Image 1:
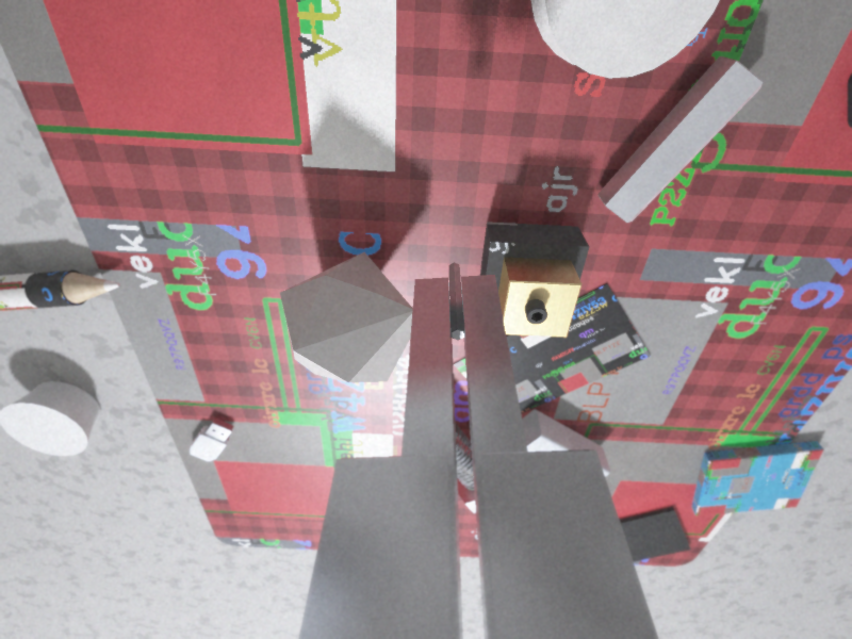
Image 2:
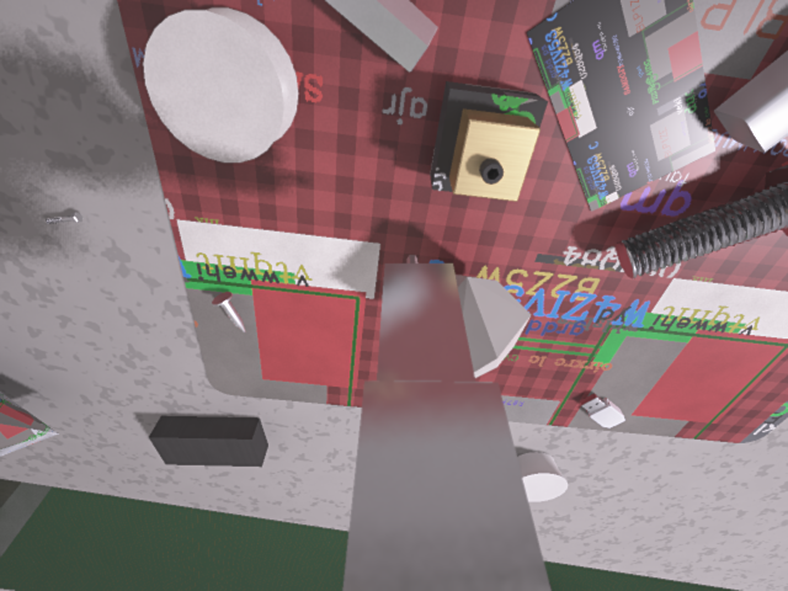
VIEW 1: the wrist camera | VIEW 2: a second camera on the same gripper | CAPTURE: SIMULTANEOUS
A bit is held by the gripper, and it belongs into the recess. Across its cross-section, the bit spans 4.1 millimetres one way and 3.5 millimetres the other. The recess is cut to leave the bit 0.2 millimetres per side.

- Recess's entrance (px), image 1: [537, 316]
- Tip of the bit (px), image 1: [454, 267]
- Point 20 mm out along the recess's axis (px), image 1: [547, 352]
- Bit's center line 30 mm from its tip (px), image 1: [457, 323]
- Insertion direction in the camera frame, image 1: [0.02, -0.60, 0.80]
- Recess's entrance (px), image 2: [492, 174]
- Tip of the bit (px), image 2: [412, 258]
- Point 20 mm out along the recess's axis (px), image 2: [504, 195]
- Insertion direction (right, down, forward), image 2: [0.02, -0.60, 0.80]
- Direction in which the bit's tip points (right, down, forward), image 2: [0.02, -0.60, 0.80]
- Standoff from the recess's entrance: 8 mm
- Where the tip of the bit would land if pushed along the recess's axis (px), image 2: [411, 247]
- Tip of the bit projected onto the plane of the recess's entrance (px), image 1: [453, 254]
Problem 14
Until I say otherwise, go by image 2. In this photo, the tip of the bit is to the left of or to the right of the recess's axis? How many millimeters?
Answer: Left, 35 mm
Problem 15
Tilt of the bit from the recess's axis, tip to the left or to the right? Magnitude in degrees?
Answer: Can't tell exactly from this view: probably between 25° left and 9° right. A closer look or another angle would help.
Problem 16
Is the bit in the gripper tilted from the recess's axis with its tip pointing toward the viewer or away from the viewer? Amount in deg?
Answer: Unclear from this view: somewhere between 8° toward and 23° away. I'd look again from closer, or from another side.
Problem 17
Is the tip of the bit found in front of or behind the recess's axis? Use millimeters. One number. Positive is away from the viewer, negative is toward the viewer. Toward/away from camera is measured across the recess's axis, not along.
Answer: 21
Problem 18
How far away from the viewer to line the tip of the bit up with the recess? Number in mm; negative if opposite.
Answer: -21
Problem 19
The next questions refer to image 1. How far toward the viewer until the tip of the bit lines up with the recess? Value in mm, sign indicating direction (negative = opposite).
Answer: -33
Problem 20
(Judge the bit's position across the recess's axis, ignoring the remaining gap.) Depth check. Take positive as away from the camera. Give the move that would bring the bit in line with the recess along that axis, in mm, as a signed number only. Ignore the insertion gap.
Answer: +33
